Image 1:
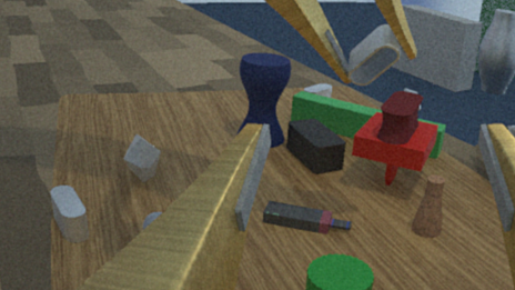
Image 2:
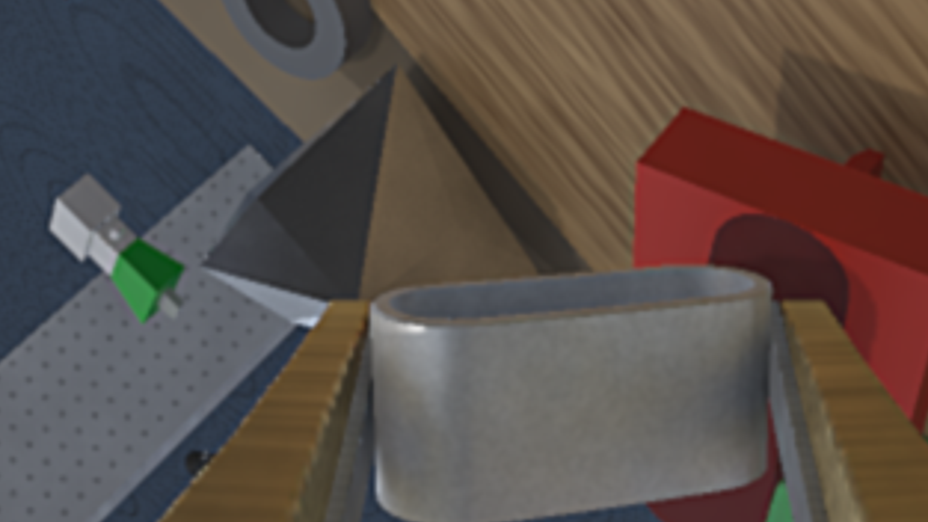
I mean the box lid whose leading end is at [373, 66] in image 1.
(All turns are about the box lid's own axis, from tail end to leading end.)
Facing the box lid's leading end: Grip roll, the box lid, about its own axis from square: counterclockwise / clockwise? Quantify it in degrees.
counterclockwise, 21 degrees
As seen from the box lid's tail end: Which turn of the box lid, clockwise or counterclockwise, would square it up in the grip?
counterclockwise
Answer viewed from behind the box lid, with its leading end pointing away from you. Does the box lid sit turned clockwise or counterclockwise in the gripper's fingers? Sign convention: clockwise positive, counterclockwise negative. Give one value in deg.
21
